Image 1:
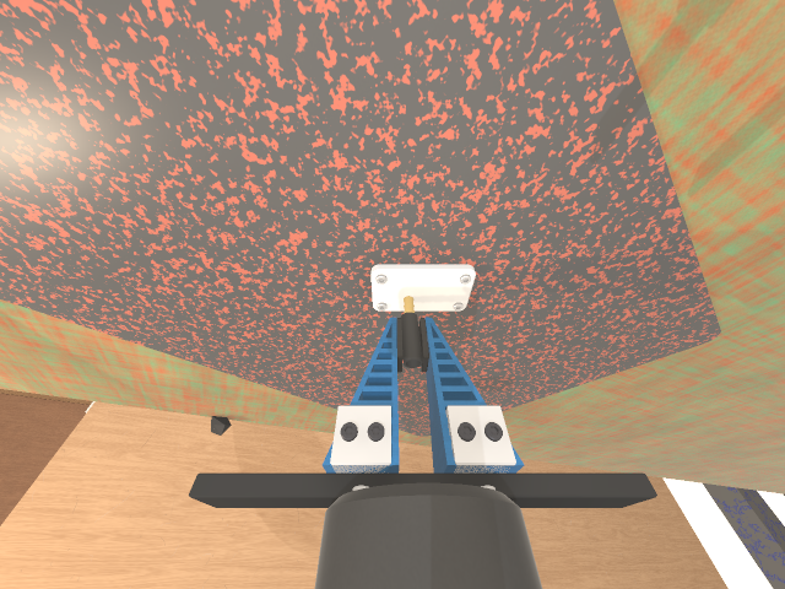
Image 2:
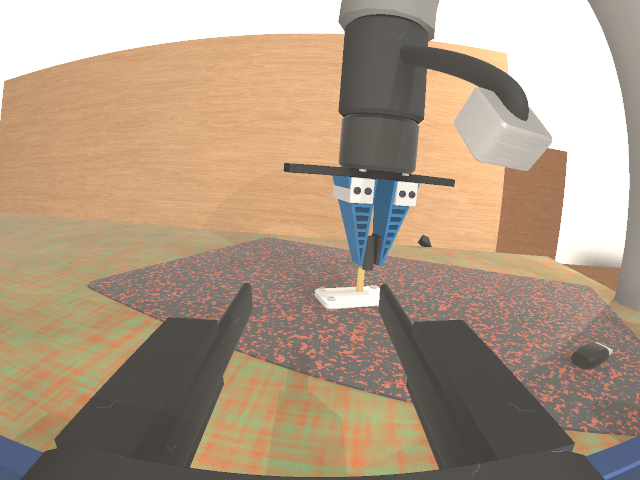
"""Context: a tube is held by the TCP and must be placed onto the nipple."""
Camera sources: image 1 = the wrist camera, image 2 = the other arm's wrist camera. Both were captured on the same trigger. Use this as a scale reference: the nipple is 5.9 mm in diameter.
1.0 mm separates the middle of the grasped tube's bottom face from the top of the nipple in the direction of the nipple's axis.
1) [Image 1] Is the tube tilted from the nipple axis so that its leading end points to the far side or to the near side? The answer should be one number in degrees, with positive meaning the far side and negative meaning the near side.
-3
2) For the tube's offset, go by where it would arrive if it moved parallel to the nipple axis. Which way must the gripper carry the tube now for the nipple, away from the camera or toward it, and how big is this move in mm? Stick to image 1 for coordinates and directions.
Away from the camera, 8 mm.
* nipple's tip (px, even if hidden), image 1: (410, 325)
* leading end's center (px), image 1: (408, 317)
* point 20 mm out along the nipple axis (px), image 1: (412, 359)
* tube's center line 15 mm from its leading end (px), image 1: (411, 343)
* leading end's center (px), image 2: (367, 269)
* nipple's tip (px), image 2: (361, 267)
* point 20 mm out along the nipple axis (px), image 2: (363, 242)
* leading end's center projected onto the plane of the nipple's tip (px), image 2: (367, 270)
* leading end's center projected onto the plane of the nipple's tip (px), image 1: (408, 315)
